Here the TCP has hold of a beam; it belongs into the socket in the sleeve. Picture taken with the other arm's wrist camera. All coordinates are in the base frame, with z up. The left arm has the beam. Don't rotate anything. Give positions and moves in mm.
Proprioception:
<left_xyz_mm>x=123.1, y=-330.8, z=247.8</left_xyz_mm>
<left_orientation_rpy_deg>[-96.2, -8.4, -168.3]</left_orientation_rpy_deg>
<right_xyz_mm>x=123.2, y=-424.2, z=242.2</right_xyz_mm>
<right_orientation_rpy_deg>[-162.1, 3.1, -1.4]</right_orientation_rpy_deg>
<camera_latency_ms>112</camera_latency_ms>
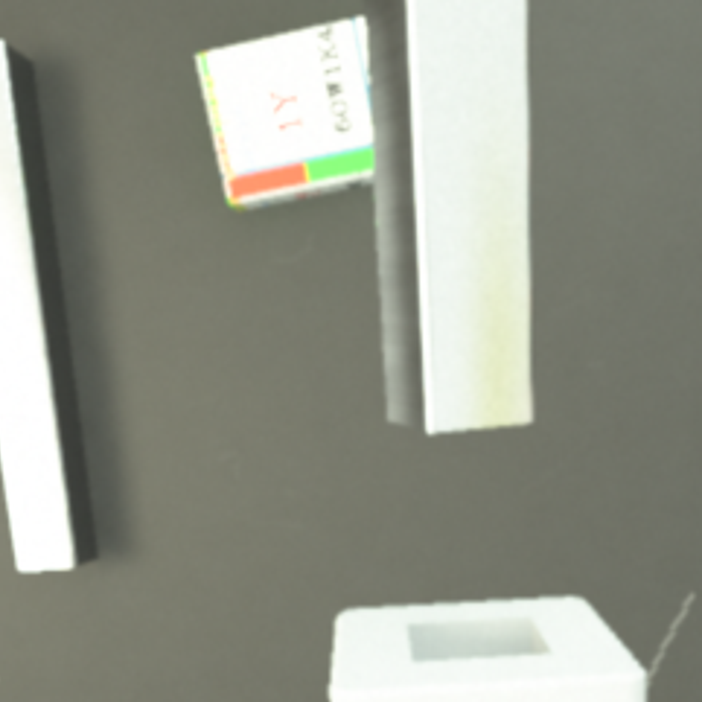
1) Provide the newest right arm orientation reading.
[-162.1, 3.1, -1.4]

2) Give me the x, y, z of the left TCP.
x=123.1, y=-330.8, z=247.8
